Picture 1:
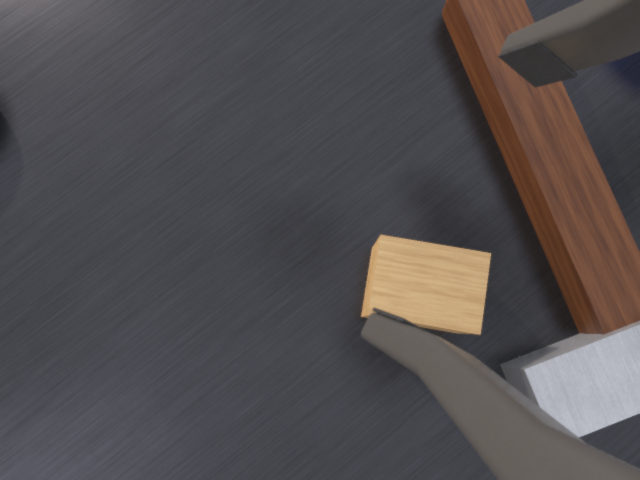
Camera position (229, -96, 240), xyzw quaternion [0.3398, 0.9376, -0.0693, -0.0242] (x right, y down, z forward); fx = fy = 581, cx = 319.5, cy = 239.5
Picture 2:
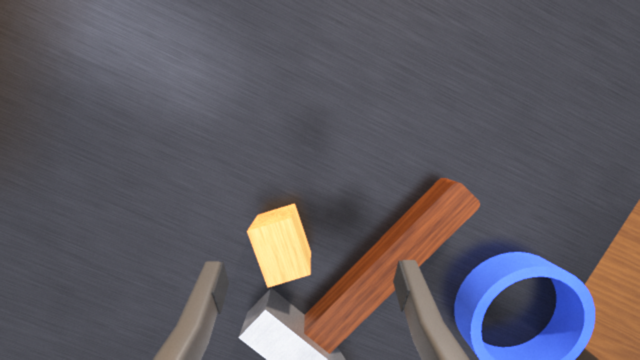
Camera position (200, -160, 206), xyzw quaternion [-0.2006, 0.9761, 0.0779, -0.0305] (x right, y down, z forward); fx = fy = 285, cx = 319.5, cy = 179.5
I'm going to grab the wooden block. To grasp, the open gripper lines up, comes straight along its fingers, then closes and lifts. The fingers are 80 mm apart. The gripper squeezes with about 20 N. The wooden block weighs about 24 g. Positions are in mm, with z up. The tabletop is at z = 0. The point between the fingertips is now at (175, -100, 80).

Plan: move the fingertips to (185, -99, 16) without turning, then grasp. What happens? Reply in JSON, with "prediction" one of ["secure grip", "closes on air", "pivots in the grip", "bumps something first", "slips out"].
{"prediction": "secure grip"}

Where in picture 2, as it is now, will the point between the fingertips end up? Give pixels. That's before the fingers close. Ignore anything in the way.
(298, 223)

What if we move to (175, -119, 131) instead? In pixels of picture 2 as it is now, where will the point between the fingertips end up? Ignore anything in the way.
(337, 302)

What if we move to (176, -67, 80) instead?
(284, 329)

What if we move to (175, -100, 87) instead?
(311, 279)

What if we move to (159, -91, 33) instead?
(328, 257)

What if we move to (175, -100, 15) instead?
(311, 227)

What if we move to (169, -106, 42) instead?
(324, 236)

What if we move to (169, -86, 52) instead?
(311, 273)
